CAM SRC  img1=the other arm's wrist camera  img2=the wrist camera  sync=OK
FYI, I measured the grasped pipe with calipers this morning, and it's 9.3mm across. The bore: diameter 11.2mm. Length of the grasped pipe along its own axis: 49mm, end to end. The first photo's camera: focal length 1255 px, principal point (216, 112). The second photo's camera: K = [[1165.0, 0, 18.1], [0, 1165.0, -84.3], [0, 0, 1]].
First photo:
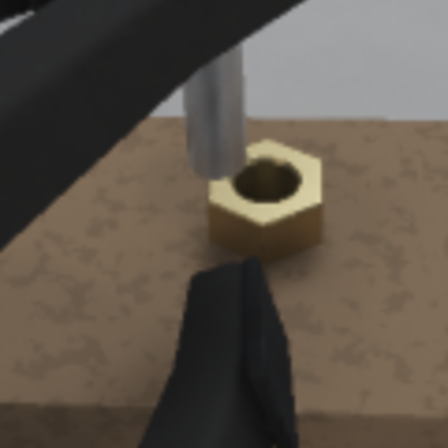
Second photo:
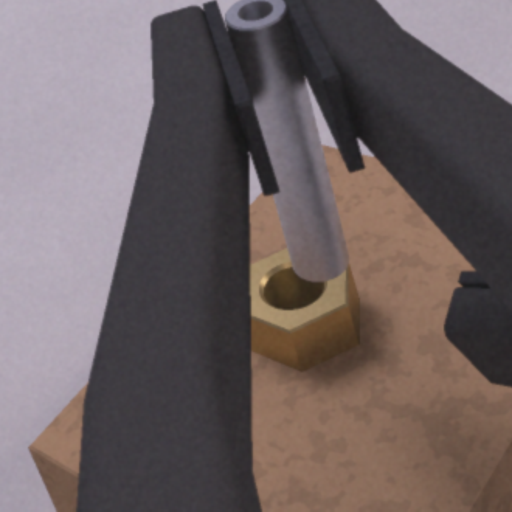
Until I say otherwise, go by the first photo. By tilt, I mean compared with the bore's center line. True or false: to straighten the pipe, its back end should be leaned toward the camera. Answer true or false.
false
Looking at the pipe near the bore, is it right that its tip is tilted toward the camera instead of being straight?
No
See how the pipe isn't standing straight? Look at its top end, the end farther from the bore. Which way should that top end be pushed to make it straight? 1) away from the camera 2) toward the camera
1
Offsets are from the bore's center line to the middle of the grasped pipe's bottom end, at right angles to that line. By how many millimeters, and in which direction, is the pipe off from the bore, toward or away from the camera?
14.3 mm toward the camera
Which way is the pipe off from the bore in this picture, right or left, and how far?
Left, 7.9 mm
